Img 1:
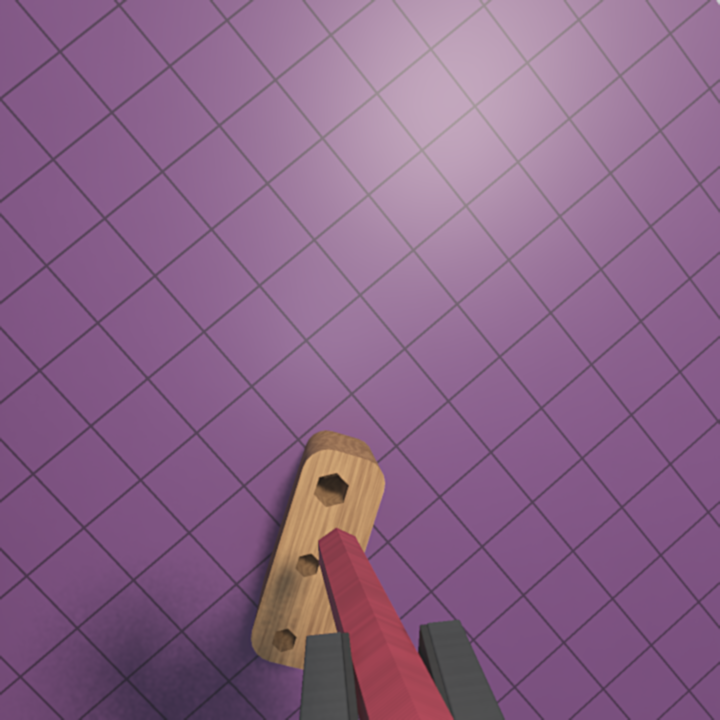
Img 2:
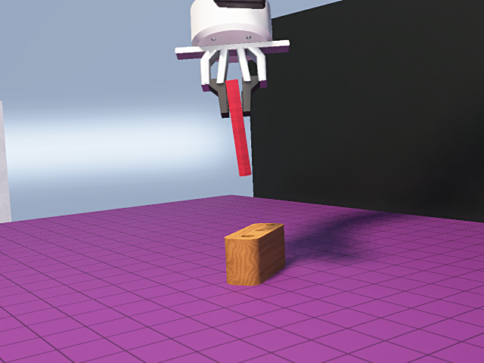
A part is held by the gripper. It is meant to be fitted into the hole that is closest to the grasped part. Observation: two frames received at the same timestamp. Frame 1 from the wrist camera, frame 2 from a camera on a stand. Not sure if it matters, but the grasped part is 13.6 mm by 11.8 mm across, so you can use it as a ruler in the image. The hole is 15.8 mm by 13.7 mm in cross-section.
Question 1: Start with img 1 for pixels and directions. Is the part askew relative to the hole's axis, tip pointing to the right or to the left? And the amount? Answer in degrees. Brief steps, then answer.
Tip at (337,549)
50 mm back along its center line: (369,632)
If it were straight, that would be at (347,652)
The difference has a component of 24.1 px to the right
At about 4.82 px/mm, that's 24.1 / 4.82 = 5.0 mm
Its rear end leans asin(5.0 / 50) = 6° that way, so its tip points to the left
Answer: Left, 6°
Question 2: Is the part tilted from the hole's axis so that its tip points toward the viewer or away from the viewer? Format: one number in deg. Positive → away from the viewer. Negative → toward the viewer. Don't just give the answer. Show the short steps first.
Tip at (337,549)
50 mm back along its center line: (369,632)
If it were straight, that would be at (347,652)
The difference has a component of 15.0 px toward the viewer
At about 4.68 px/mm, that's 15.0 / 4.68 = 3.2 mm
Its rear end leans asin(3.2 / 50) = 4° that way, so its tip points away from the viewer
Answer: +4
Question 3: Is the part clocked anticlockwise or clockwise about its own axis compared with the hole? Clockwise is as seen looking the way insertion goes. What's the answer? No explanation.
Anticlockwise
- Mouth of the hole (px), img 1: (331,489)
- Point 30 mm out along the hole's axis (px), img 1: (333,514)
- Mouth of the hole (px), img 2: (248,236)
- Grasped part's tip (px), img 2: (245,175)
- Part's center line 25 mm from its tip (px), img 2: (241,150)
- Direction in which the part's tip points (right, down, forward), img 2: [0.14, 0.98, 0.15]
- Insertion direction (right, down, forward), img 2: [0.04, 1.00, 0.09]
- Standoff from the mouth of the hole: 60.9 mm
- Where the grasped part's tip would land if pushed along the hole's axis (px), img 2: (248,236)
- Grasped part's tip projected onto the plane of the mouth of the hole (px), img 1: (331,489)
